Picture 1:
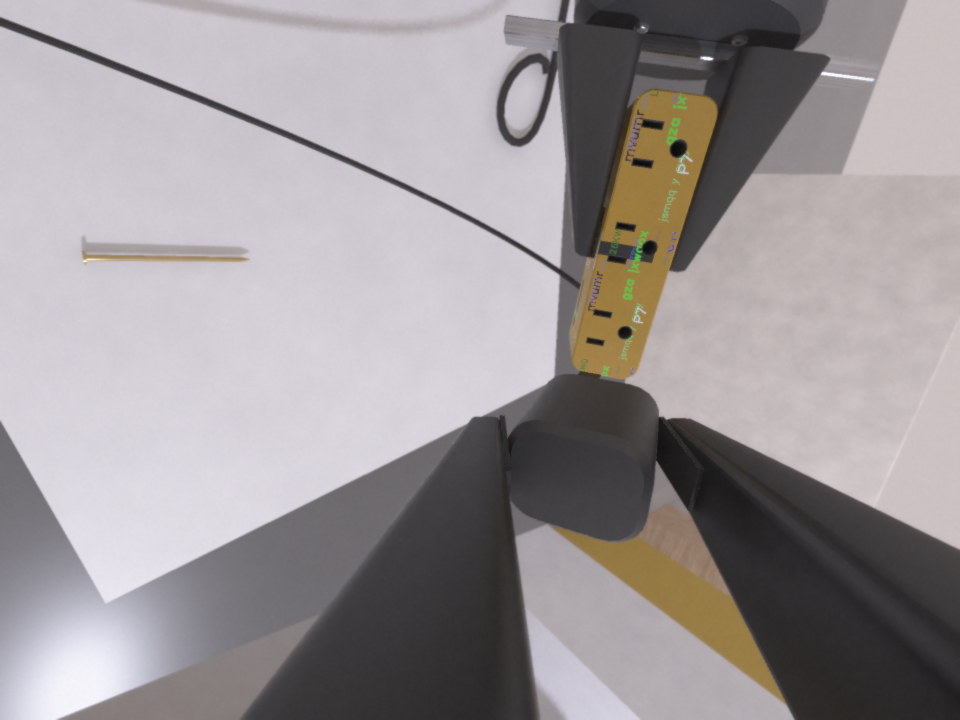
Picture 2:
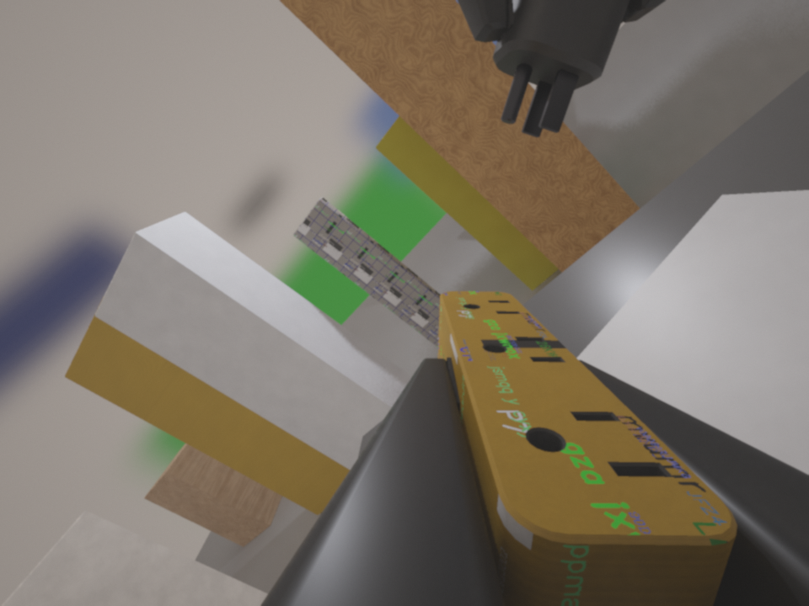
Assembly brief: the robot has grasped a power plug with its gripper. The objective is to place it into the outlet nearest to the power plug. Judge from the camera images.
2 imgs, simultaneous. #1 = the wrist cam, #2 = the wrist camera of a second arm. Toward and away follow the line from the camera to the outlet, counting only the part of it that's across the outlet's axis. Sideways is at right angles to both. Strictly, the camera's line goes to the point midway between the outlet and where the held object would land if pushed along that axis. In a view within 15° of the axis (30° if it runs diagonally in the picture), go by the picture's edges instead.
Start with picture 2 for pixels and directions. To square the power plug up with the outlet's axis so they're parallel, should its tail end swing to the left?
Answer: Yes
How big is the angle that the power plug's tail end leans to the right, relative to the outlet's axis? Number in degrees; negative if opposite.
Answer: 14.4
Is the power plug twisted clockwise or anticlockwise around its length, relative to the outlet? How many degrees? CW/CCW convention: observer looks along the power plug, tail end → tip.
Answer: 7.0° anticlockwise
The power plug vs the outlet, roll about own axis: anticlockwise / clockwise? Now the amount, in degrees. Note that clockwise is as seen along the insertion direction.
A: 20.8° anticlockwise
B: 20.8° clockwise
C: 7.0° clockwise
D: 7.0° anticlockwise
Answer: D
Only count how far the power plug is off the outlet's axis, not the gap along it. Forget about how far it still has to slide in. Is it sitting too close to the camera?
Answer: No
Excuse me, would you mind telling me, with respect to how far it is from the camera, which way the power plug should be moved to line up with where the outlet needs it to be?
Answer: Nearer the camera
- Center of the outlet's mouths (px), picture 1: (611, 330)
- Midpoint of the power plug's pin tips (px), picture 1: (605, 396)
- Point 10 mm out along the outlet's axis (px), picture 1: (614, 337)
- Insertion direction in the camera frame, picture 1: [0.15, -0.36, 0.92]
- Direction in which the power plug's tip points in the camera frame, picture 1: [0.39, -0.29, 0.87]
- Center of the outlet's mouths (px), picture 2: (488, 306)
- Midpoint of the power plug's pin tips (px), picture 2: (524, 127)
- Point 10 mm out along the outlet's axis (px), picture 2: (490, 278)
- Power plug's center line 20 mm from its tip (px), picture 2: (547, 57)
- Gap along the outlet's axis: 58.1 mm
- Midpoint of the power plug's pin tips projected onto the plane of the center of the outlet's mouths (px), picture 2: (508, 303)
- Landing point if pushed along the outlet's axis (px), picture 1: (589, 335)
